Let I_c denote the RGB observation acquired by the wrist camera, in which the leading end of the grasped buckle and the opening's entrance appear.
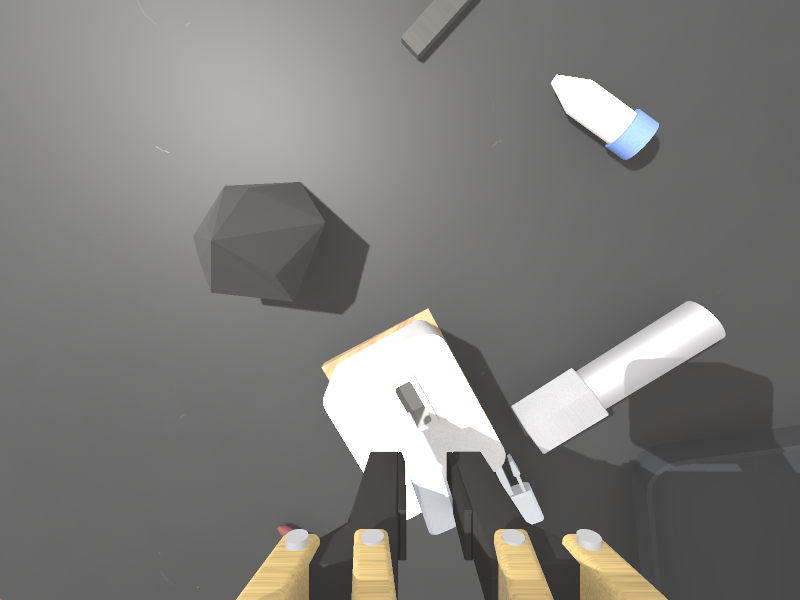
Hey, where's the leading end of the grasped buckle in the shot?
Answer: (408, 434)

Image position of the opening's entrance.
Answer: (413, 405)

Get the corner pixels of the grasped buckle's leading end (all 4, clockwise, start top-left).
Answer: (393, 418), (409, 411), (421, 450), (406, 456)

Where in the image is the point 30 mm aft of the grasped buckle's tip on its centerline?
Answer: (429, 484)

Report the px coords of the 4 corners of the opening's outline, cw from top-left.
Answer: (393, 389), (409, 380), (432, 420), (416, 429)

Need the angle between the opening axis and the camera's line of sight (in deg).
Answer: 22 deg

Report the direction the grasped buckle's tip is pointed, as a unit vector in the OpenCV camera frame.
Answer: [-0.20, -0.17, 0.97]

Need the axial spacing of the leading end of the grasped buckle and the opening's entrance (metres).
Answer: 0.013 m

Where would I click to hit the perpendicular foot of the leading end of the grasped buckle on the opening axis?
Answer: (416, 418)

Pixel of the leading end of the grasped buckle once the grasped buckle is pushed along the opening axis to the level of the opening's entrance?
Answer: (405, 420)

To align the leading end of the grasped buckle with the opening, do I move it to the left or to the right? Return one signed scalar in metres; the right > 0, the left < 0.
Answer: 0.004

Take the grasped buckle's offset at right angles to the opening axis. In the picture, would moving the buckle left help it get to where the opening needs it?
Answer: No

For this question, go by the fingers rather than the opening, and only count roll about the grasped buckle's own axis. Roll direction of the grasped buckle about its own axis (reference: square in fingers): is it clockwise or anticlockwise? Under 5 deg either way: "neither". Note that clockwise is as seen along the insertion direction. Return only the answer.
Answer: Anticlockwise

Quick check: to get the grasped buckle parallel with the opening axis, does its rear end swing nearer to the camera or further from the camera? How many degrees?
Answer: Nearer, 5 deg

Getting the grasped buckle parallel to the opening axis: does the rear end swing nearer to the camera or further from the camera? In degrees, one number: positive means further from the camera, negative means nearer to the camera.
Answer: -5

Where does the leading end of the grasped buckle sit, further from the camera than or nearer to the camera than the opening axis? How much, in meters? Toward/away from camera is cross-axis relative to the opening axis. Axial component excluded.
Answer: Further, 0.006 m

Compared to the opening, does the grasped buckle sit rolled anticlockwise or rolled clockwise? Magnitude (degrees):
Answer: Clockwise, 12 deg

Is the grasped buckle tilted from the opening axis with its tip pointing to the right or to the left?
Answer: Left

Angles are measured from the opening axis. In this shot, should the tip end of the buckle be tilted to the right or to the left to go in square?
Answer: It should be tilted to the right.

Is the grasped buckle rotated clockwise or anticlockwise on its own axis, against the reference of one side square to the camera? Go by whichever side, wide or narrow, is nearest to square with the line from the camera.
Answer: Clockwise
